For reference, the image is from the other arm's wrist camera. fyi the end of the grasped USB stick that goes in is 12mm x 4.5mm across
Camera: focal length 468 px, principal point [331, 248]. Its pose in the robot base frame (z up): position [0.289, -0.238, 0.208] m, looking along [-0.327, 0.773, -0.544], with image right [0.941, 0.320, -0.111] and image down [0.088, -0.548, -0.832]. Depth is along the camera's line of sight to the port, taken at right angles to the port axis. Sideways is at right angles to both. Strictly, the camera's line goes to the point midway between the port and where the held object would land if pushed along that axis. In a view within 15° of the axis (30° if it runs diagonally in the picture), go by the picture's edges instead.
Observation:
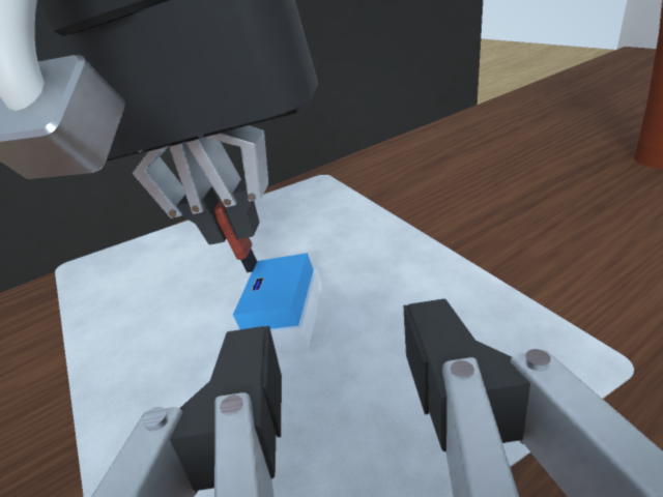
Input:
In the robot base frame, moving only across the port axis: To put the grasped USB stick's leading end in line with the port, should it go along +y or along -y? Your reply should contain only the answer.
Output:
-y
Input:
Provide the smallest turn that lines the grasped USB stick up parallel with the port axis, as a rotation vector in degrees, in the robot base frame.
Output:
[1, 3, 0]
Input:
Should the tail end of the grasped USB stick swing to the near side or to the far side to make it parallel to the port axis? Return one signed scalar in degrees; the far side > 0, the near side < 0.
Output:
-3
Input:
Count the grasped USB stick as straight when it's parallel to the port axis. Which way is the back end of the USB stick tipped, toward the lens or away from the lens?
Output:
Away from the lens
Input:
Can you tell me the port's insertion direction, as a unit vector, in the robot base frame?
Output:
[0.16, 0.03, -0.99]
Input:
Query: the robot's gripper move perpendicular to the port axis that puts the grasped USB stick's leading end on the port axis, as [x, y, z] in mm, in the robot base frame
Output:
[0.5, -2.5, 0.0]
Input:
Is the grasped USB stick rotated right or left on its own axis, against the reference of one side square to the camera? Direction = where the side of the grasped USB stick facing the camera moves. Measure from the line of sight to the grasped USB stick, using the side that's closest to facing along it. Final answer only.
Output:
Left
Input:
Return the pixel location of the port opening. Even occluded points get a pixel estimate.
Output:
[257, 284]
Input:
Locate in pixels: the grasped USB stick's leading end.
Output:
[252, 267]
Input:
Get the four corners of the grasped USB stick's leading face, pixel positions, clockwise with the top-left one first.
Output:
[251, 262], [257, 261], [253, 271], [246, 273]
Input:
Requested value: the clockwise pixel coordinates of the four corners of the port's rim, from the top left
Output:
[256, 278], [263, 277], [259, 289], [251, 290]
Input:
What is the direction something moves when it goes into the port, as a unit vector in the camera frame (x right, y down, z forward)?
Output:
[0.27, 0.82, 0.51]
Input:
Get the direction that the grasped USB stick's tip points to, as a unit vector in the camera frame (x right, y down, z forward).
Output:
[0.31, 0.82, 0.47]
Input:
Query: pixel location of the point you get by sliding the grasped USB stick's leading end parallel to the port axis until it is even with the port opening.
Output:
[258, 281]
